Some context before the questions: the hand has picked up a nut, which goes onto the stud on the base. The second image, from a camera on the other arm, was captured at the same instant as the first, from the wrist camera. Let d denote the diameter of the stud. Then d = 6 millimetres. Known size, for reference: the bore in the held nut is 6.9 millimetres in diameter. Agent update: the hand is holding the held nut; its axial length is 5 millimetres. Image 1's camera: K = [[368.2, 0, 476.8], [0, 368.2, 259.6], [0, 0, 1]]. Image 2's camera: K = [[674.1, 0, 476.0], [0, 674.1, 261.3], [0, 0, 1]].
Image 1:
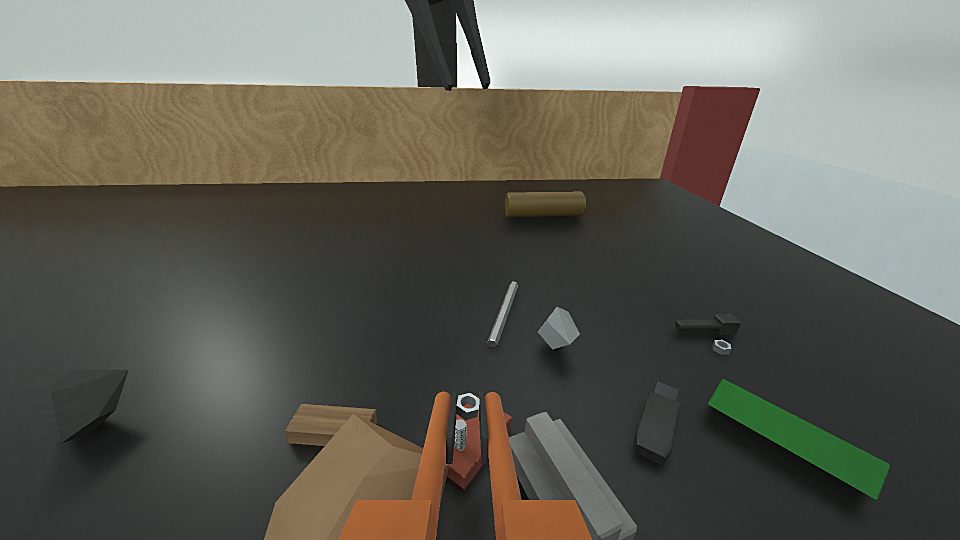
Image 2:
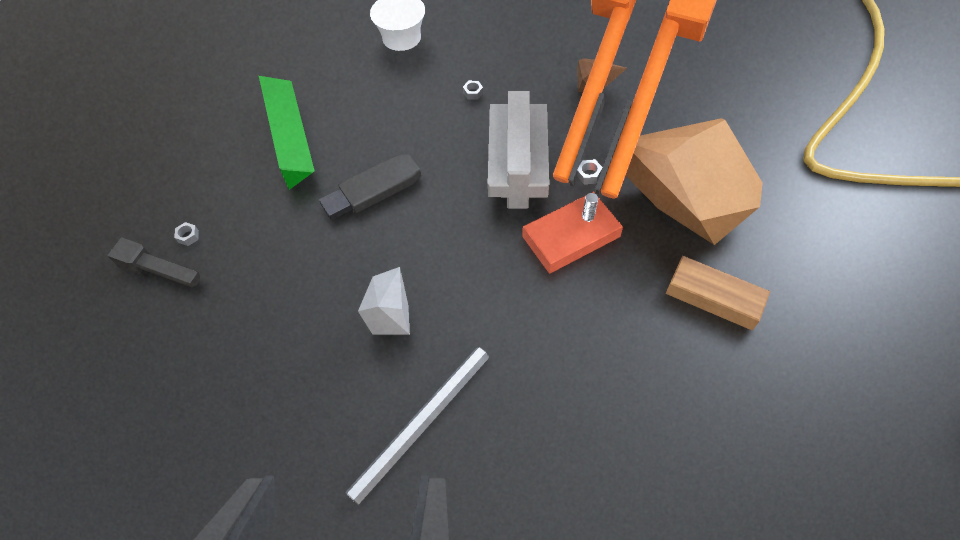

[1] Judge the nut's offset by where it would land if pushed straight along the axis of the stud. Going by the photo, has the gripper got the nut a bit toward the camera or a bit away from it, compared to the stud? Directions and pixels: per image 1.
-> A bit toward the camera, 2.2 mm.
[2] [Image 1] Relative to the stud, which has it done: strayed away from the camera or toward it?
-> toward
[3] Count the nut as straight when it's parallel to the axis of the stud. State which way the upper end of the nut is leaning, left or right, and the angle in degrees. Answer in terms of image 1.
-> Right, 6 degrees
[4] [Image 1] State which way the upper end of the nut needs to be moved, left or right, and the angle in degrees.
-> Left, 6 degrees
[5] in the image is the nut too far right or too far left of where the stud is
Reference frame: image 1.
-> too far right
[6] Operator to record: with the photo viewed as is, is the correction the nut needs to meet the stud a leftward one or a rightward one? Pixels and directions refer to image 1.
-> Leftward
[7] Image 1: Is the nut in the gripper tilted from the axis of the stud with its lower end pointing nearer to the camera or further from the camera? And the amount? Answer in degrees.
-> Nearer, 2 degrees
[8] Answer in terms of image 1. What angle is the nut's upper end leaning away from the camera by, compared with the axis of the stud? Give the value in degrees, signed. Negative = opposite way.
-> 2
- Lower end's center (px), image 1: (467, 410)
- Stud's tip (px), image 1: (459, 424)
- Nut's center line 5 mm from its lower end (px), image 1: (468, 402)
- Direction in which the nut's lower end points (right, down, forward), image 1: [-0.12, 0.89, 0.44]
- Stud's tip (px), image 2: (591, 197)
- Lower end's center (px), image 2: (589, 175)
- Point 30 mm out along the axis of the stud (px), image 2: (600, 155)
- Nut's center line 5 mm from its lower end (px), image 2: (589, 168)
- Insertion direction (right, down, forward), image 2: [0.03, 0.51, 0.86]
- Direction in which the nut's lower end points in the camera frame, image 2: [0.14, 0.52, 0.84]
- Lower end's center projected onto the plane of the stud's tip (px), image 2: (586, 191)
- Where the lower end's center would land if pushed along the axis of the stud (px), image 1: (466, 428)
